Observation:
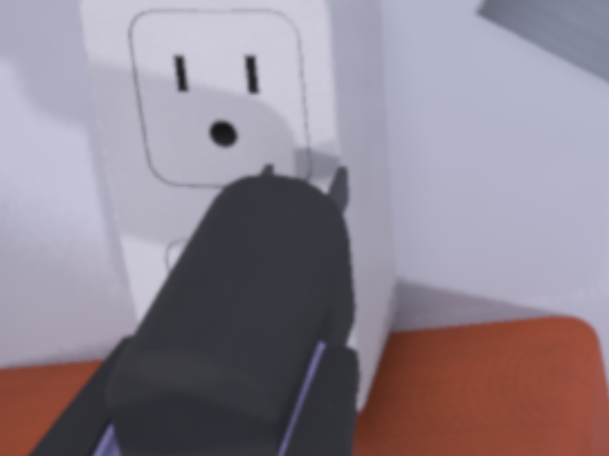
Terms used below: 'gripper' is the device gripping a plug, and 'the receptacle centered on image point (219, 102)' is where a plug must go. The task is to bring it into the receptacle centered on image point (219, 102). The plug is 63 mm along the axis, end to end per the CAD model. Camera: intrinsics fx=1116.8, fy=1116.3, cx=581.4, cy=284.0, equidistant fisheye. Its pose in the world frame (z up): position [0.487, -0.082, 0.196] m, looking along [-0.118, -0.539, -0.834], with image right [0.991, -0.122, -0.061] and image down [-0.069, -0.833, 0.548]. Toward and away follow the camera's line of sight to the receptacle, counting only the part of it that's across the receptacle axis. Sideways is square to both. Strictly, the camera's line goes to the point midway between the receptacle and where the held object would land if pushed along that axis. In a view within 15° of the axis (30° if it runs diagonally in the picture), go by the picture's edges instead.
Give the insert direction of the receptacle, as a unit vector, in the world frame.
[0.00, 0.00, -1.00]
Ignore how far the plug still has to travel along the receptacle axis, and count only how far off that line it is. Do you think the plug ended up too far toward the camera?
No
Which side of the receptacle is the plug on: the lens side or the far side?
the far side
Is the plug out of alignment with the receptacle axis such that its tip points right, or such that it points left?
left
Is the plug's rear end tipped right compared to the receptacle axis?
yes
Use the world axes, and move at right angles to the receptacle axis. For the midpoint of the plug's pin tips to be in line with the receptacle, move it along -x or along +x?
-x
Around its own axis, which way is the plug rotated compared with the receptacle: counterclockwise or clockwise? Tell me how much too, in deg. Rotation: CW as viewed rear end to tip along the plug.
0°
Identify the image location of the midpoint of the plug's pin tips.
(310, 207)
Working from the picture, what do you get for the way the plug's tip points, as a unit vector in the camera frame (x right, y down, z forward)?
[0.03, -0.55, 0.83]
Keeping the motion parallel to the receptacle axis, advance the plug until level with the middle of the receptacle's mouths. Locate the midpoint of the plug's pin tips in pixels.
(314, 200)
